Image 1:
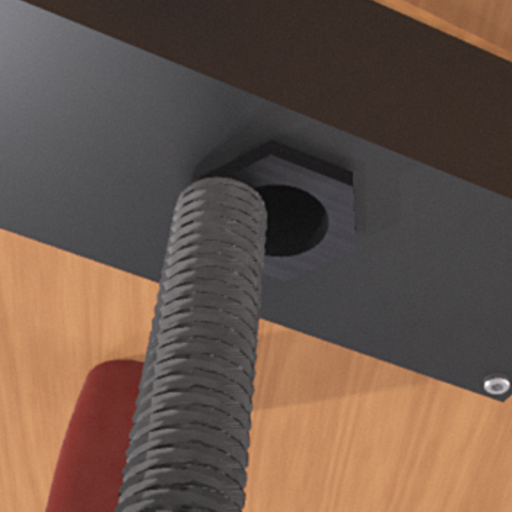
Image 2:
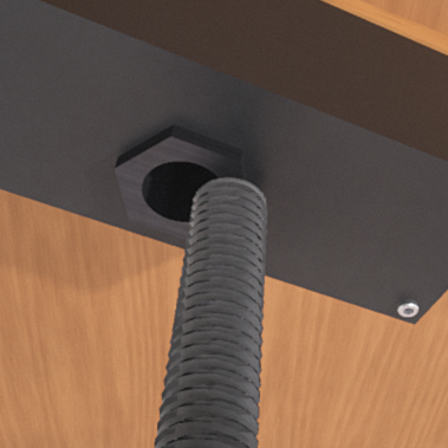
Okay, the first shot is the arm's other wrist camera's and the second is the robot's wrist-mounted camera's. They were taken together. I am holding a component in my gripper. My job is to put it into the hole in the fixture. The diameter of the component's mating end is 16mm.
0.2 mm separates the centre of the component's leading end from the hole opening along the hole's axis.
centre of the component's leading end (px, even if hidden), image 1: (221, 209)
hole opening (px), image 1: (278, 221)
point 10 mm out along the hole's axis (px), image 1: (275, 265)
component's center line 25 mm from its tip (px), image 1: (205, 328)
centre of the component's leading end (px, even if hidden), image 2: (230, 203)
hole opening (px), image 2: (183, 192)
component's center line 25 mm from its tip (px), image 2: (220, 299)
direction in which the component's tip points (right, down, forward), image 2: [0.02, -0.57, 0.82]
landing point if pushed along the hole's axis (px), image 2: (230, 202)
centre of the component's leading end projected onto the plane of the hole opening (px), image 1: (221, 208)
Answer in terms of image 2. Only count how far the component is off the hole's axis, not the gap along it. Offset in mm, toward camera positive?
-1.2 mm
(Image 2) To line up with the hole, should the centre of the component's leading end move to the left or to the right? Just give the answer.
left
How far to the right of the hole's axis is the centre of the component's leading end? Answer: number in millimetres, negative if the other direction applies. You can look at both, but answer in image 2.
10.1
